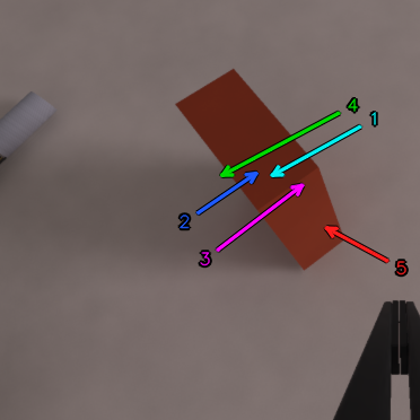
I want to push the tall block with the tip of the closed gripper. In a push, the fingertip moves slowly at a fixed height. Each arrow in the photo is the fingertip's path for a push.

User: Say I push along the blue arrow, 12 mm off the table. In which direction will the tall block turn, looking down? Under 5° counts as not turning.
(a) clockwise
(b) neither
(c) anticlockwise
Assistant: a
